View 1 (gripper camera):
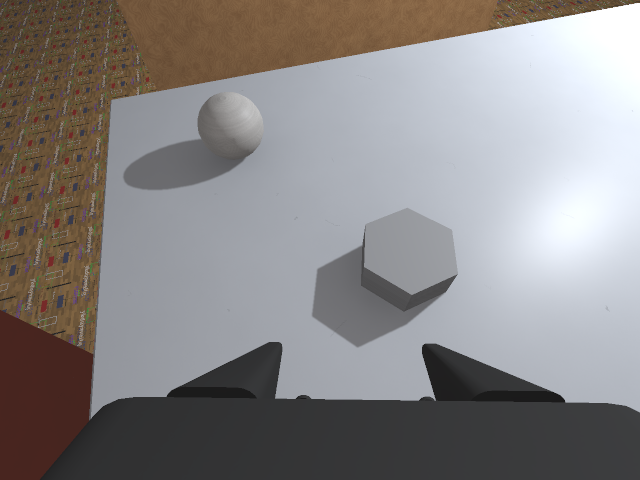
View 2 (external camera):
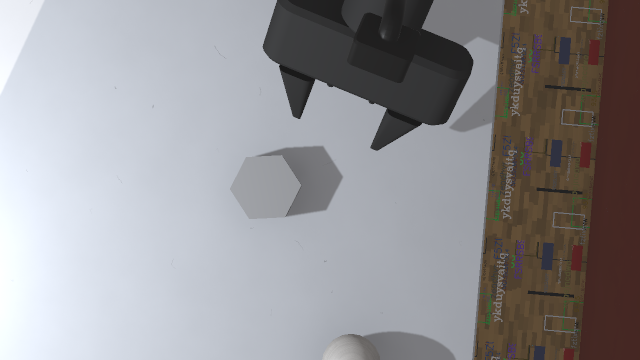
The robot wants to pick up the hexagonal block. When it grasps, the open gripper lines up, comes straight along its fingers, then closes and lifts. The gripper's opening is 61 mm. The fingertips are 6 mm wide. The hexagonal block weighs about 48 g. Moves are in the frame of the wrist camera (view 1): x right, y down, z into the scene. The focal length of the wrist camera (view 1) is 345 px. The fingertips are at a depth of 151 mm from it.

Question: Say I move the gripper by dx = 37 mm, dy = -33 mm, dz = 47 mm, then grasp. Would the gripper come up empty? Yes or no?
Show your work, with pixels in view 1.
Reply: Open fingertips: [355, 265] and [462, 265]
Their height above the table: 19 mm
Way in: clear.
The fingers overlap it by 11 mm from their tips.
Width at the pads: 51 mm
Once gripped, the pads press on it head-on.
Weight: about 48 g
Center of mass: [405, 258]
The pads can hold that.
Answer: No

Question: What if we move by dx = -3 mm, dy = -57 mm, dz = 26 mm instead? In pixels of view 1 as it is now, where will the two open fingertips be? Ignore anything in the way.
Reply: [281, 221] and [401, 221]

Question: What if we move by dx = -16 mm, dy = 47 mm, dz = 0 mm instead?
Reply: [246, 453] and [386, 456]

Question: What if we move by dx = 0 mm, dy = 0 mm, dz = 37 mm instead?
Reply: [289, 326] and [401, 327]

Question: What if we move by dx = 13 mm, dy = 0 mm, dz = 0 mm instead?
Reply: [312, 347] and [452, 349]

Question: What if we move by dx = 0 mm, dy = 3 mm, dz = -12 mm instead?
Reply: [279, 364] and [430, 366]
